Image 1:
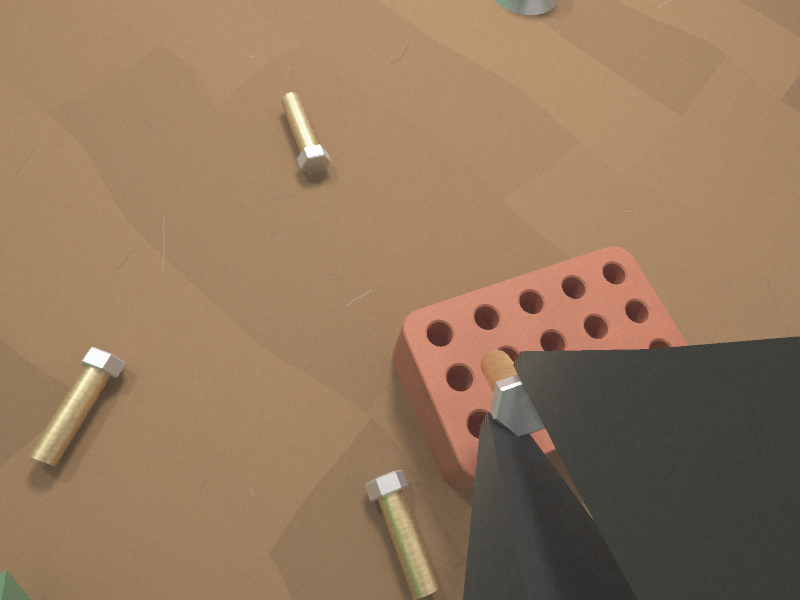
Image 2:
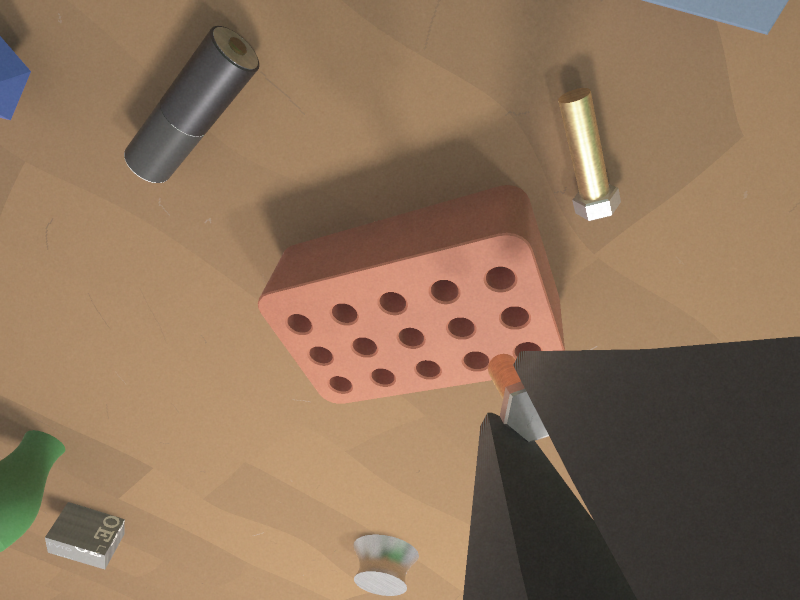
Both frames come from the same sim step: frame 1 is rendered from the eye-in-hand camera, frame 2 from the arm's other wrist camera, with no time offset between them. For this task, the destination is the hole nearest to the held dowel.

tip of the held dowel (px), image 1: (495, 364)
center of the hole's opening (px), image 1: (460, 377)
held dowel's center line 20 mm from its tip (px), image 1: (510, 387)
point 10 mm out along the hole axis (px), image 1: (468, 367)
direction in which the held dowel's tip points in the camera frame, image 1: [0.01, -0.14, 0.99]
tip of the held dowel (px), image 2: (503, 368)
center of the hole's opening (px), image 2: (514, 318)
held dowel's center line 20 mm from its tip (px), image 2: (519, 392)
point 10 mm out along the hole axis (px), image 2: (515, 342)
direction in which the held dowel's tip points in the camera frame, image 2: [0.01, -0.14, 0.99]
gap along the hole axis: 23.8 mm
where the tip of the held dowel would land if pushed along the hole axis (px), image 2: (504, 308)
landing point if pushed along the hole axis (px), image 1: (472, 389)
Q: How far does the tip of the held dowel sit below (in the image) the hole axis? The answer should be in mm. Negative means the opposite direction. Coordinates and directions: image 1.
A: +3.5
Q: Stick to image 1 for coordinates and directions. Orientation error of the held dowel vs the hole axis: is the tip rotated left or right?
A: right
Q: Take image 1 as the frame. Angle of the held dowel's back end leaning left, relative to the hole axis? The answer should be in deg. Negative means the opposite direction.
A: +7
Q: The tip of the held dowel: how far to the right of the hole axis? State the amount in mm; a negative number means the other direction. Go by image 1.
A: +3.5
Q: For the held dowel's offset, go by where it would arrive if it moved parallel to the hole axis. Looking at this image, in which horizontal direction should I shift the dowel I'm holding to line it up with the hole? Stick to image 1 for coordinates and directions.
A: To the left.
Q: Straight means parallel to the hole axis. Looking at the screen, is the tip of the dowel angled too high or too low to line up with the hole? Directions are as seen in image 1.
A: Too high
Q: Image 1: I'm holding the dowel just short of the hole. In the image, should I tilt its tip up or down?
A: Down
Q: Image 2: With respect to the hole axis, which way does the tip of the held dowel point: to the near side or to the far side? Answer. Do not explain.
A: far side
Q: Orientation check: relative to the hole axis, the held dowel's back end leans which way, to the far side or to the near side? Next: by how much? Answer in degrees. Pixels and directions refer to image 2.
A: 32° to the near side
